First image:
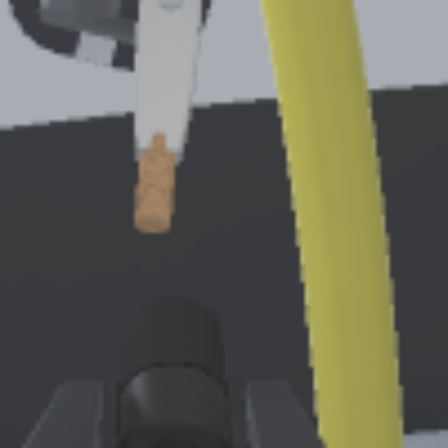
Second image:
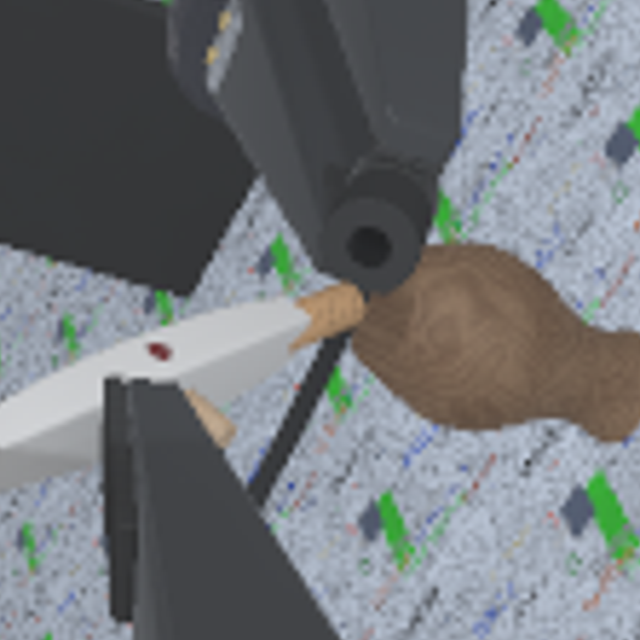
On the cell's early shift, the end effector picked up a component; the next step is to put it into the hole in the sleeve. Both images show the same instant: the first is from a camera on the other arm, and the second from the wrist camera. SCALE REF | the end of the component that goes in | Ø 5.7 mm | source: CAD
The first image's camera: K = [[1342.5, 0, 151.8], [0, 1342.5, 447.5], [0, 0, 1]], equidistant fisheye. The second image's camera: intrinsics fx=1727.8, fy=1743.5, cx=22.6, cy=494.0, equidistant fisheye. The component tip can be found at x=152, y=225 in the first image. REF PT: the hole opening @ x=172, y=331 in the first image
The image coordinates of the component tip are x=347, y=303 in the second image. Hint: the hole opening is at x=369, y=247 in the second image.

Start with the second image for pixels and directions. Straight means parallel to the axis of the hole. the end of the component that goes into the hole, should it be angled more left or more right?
left
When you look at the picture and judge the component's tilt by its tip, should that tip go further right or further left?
The tip should go further left.
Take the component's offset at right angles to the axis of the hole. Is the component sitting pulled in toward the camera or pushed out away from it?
Pulled in toward the camera, 2.8 mm.
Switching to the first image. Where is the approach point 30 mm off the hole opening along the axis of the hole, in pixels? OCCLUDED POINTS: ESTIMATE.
x=170, y=204
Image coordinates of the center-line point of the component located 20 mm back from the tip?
x=161, y=117
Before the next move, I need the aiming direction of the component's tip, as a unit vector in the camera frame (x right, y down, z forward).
[-0.08, 0.95, -0.29]
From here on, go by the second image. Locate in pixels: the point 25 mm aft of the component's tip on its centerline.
x=222, y=356
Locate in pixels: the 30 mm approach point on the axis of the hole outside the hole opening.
x=328, y=336
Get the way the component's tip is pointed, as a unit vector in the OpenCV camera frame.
[0.71, -0.32, 0.62]
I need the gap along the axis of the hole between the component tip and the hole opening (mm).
25.2
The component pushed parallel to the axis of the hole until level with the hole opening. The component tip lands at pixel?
x=380, y=232
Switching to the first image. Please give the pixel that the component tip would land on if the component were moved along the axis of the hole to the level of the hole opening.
x=152, y=334
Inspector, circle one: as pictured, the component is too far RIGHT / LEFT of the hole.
Left
